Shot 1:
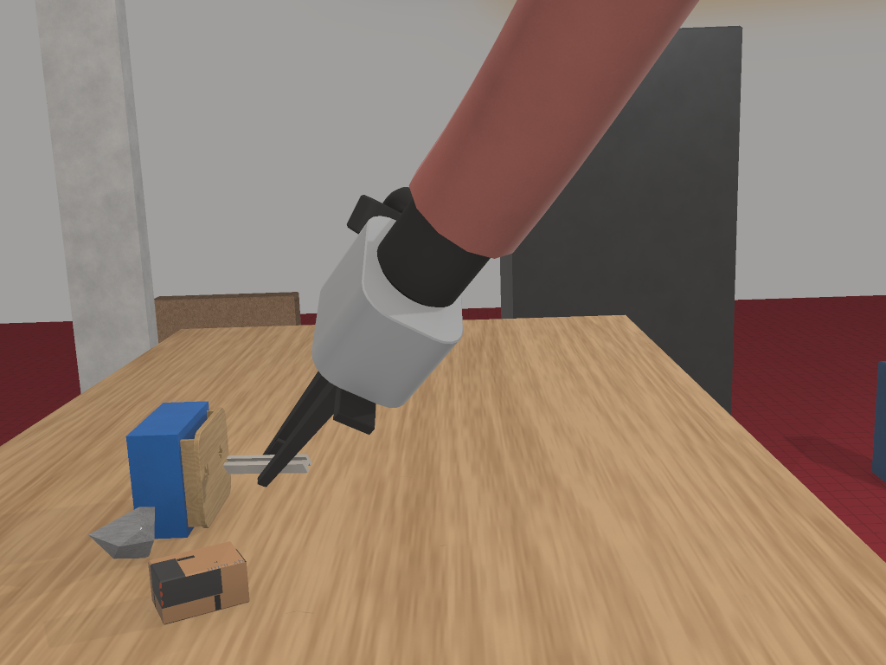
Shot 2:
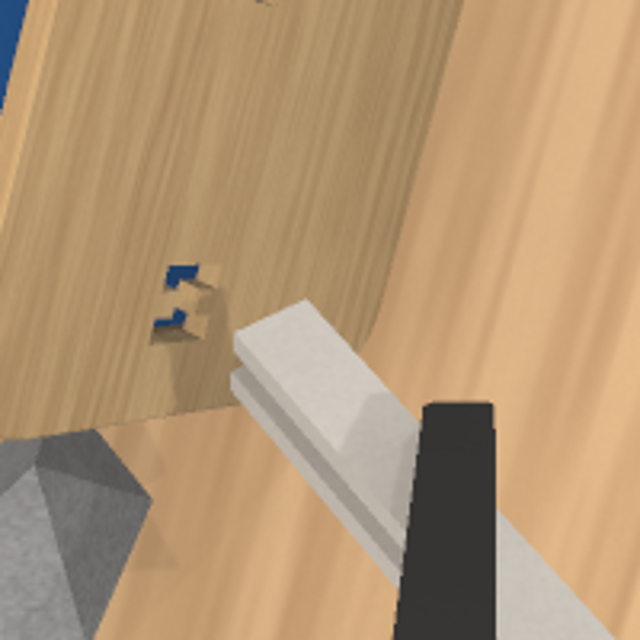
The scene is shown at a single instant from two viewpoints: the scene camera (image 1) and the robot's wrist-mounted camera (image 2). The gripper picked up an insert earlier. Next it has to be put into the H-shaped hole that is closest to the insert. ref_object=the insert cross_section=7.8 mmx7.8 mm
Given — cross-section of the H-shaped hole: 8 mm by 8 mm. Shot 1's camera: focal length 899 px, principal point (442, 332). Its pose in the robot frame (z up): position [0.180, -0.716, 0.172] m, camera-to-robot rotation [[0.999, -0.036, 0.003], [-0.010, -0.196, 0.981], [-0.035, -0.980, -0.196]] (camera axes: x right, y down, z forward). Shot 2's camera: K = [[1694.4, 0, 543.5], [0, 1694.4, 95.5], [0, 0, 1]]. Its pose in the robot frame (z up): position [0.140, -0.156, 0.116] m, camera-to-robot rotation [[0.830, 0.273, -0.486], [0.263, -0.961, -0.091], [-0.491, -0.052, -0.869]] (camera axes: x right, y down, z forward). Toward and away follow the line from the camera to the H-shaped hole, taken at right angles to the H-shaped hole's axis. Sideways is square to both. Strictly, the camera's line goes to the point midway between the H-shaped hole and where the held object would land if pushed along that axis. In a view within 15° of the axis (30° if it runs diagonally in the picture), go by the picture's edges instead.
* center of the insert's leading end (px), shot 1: (228, 464)
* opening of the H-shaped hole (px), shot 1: (206, 471)
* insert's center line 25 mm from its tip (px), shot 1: (264, 464)
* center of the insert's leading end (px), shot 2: (268, 343)
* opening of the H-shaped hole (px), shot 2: (186, 303)
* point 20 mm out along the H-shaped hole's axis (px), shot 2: (344, 377)
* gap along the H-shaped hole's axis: 13.1 mm
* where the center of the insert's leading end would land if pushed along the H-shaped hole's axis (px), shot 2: (165, 296)
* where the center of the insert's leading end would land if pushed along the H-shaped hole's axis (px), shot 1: (206, 465)
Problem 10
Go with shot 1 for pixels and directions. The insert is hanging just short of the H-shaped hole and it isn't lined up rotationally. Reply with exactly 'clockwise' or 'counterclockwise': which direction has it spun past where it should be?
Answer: counterclockwise
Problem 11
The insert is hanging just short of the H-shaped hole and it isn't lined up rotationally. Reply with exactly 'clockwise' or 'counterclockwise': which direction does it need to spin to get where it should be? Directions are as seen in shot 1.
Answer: clockwise
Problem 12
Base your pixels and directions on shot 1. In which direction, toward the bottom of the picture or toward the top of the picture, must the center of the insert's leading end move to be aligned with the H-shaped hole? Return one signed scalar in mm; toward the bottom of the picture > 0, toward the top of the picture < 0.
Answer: 3.5
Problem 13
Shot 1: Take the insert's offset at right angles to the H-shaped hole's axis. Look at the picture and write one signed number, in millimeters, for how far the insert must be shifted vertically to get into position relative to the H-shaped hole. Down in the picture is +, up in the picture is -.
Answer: +3.5 mm
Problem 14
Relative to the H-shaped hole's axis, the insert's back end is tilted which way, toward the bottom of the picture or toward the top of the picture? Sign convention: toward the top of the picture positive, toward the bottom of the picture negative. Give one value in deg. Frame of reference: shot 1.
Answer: -1
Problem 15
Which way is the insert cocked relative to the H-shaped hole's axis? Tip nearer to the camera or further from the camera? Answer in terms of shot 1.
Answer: further
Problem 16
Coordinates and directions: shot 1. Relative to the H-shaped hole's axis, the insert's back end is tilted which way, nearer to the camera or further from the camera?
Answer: nearer
